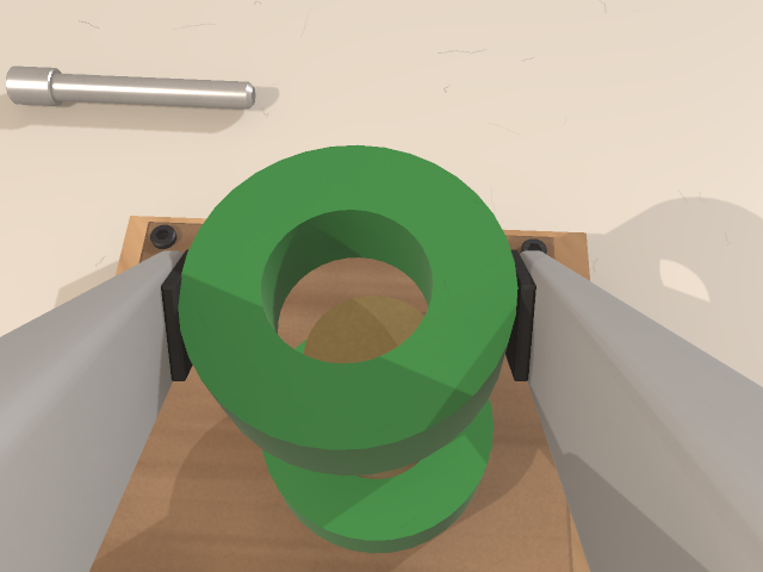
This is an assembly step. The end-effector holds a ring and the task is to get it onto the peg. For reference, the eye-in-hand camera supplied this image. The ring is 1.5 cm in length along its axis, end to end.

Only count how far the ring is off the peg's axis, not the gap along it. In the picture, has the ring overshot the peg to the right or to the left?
It has overshot to the left.
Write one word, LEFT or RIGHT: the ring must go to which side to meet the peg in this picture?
RIGHT
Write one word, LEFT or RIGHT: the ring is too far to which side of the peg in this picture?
LEFT
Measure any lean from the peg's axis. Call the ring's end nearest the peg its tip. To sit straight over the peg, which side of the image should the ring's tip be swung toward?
Left
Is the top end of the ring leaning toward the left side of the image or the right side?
Left side
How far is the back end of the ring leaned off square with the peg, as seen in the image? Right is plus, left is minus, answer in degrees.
-2°
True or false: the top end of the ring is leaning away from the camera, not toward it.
False
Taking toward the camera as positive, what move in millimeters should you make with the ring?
1.9 mm
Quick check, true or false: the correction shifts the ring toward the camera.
True
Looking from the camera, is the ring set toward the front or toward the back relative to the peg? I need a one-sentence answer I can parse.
It is set toward the back.
